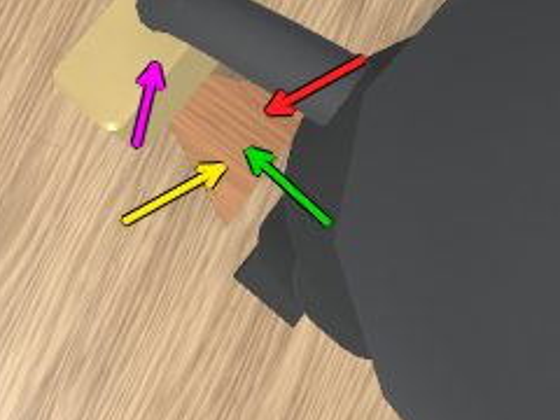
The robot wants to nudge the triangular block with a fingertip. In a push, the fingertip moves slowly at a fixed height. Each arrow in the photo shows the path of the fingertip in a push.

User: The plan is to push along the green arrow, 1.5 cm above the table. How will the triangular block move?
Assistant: It slides along with almost no turn.
